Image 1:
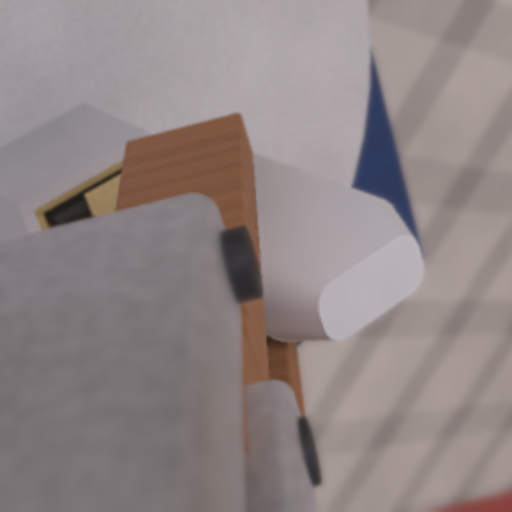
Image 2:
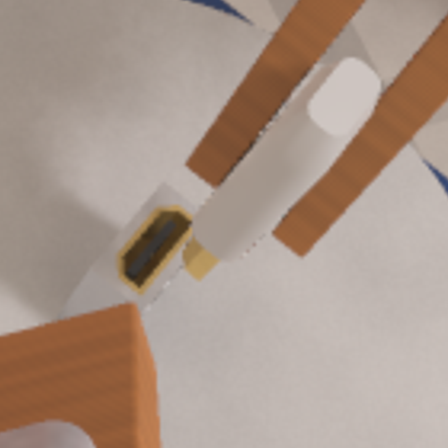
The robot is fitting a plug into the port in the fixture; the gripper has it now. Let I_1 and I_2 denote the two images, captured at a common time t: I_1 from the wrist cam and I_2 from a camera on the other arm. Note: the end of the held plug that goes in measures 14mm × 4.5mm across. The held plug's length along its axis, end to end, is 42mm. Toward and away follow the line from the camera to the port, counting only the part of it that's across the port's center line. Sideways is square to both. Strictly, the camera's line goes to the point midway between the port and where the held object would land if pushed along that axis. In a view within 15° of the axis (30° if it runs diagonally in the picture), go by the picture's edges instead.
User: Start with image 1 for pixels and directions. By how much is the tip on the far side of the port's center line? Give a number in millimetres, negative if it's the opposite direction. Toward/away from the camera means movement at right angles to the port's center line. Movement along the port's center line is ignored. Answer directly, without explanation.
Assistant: -4
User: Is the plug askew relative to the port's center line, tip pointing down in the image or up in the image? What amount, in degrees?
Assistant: 1° down
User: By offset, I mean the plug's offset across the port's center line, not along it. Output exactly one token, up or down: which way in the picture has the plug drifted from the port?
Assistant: up
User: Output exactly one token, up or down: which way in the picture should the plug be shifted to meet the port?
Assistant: down
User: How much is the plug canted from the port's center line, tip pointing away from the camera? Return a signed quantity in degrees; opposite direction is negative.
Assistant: 3
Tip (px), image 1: (141, 181)
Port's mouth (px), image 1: (97, 201)
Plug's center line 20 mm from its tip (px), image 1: (236, 225)
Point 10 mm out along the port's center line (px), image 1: (138, 223)
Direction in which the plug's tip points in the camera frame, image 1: [-0.54, -0.16, 0.83]
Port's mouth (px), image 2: (153, 245)
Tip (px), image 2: (212, 238)
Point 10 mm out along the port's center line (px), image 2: (176, 214)
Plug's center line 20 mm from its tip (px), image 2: (271, 175)
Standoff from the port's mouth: 13 mm
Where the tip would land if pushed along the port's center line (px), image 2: (183, 276)
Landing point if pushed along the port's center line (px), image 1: (89, 155)
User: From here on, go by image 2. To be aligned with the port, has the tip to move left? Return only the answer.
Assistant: Yes
